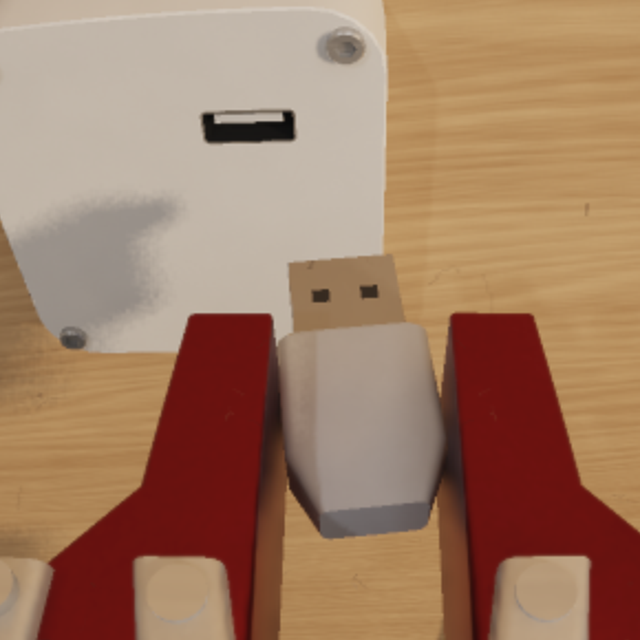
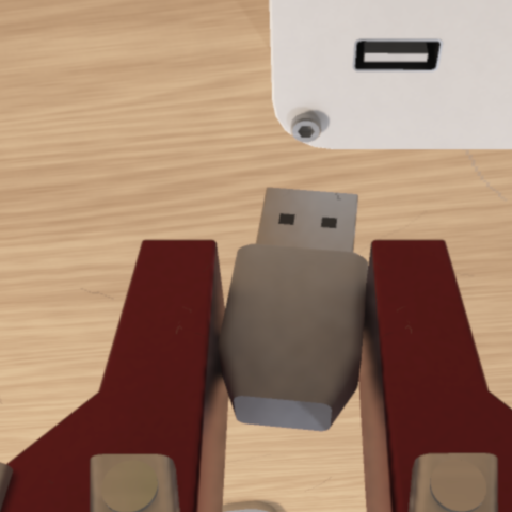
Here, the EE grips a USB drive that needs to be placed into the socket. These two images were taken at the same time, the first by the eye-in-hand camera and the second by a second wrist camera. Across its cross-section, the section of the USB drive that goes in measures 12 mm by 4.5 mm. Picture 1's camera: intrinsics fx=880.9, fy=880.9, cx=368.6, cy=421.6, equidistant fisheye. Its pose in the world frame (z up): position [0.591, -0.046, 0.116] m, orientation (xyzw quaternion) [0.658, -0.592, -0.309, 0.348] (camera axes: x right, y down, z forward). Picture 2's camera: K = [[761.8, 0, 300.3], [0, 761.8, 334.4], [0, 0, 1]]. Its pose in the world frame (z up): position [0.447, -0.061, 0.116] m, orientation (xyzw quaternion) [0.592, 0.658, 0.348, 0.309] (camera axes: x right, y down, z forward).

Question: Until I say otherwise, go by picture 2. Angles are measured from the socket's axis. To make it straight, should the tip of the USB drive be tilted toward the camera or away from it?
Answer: The tip should be tilted 2° toward the camera.
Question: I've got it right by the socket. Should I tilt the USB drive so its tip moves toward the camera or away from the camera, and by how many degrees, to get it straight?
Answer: Tip toward the camera, 2°
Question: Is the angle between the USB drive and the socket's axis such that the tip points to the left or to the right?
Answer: right
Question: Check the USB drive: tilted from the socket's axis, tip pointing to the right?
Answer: yes
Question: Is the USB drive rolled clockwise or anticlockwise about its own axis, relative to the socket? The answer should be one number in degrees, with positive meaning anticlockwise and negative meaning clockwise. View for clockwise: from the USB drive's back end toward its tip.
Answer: 0
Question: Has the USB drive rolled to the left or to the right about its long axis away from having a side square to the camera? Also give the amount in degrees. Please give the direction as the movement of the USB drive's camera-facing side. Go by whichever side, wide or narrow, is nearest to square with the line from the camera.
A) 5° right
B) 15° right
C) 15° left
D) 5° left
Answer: D
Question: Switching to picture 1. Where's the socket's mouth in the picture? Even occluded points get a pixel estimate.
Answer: (248, 126)
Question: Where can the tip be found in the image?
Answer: (340, 269)
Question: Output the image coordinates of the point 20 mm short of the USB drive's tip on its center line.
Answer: (360, 414)
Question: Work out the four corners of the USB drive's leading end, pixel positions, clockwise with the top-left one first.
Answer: (287, 261), (392, 252), (391, 278), (289, 287)
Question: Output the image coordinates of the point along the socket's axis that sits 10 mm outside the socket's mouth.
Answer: (241, 171)
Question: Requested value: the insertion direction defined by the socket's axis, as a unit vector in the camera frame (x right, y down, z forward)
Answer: [-0.01, -0.82, 0.57]
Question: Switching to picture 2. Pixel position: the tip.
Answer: (312, 201)
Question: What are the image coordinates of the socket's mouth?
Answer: (397, 55)
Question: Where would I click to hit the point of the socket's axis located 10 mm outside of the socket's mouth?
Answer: (402, 98)
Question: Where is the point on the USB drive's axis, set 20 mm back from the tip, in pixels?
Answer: (295, 323)
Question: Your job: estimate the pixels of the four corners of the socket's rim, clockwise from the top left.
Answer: (356, 40), (441, 40), (435, 69), (354, 69)
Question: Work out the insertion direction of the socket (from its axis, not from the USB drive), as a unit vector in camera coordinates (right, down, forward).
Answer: [-0.01, -0.82, 0.57]
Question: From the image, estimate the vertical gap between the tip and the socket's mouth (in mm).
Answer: 29.7 mm
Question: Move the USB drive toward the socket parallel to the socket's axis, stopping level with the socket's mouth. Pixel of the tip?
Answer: (309, 61)
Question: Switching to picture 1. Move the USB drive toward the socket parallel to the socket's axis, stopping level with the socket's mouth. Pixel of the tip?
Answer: (343, 118)
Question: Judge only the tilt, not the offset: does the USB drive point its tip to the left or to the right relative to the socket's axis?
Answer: left
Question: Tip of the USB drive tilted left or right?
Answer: Left
